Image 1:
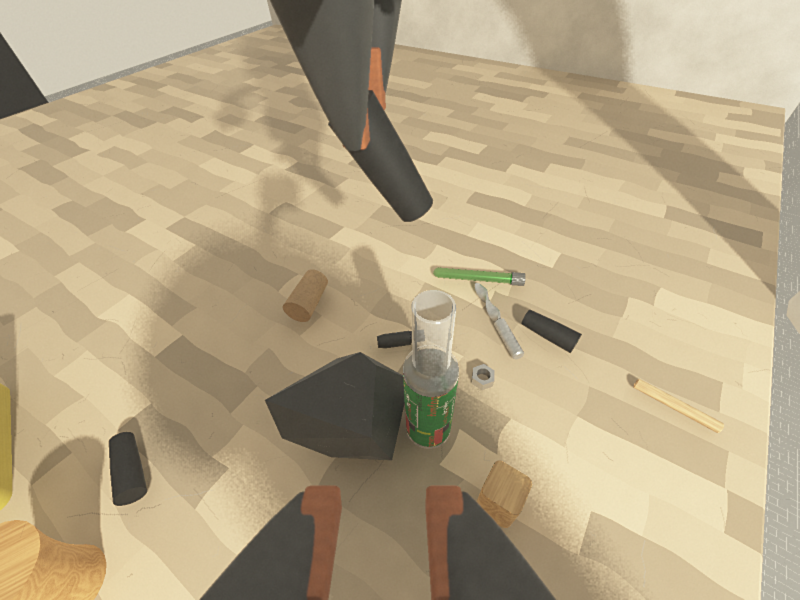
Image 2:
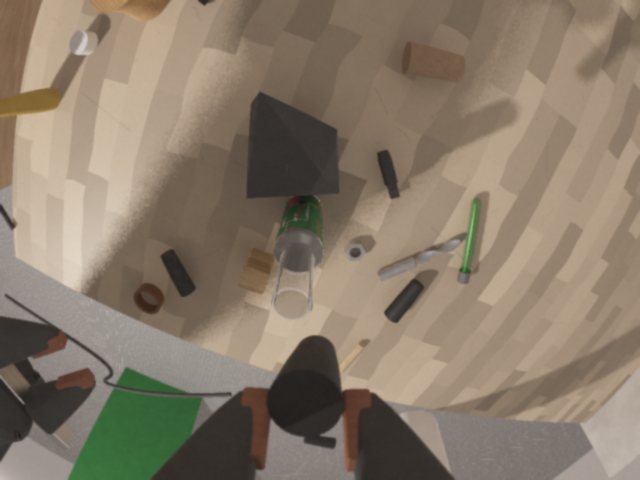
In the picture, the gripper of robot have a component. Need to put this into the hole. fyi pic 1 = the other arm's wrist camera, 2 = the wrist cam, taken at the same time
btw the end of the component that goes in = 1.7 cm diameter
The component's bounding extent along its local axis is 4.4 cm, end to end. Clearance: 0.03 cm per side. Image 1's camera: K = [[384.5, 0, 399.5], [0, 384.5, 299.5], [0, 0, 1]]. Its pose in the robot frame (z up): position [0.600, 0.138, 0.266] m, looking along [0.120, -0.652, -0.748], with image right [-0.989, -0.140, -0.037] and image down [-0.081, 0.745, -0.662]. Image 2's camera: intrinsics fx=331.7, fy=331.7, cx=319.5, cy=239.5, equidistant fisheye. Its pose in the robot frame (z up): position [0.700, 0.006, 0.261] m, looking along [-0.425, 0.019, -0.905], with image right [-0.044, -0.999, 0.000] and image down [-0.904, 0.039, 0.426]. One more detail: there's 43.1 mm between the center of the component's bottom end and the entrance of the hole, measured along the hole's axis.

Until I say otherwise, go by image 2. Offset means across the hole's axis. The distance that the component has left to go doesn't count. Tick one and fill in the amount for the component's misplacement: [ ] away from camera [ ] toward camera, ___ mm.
Toward camera, 10.5 mm
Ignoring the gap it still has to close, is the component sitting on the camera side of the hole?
Yes
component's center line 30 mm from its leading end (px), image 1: [374, 144]
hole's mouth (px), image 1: [433, 305]
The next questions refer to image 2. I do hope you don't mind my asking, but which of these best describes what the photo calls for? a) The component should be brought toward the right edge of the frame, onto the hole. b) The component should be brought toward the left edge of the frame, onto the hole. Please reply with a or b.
b
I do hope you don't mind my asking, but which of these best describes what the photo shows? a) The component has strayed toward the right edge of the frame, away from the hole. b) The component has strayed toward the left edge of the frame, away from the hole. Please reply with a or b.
a
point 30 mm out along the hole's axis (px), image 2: [286, 348]
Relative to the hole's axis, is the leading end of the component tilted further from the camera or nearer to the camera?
further
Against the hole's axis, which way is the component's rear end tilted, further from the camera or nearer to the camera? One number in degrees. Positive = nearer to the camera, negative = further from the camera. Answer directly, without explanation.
29
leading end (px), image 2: [315, 354]
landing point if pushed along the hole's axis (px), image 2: [316, 288]
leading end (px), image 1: [416, 208]
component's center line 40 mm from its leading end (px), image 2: [306, 398]
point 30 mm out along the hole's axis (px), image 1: [436, 256]
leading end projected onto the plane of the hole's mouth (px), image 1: [417, 284]
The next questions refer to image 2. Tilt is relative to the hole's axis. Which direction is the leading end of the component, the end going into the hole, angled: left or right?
right
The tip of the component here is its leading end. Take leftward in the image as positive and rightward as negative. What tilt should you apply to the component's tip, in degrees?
5°
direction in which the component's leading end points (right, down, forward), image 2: [0.05, 0.07, 1.00]
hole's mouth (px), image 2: [291, 304]
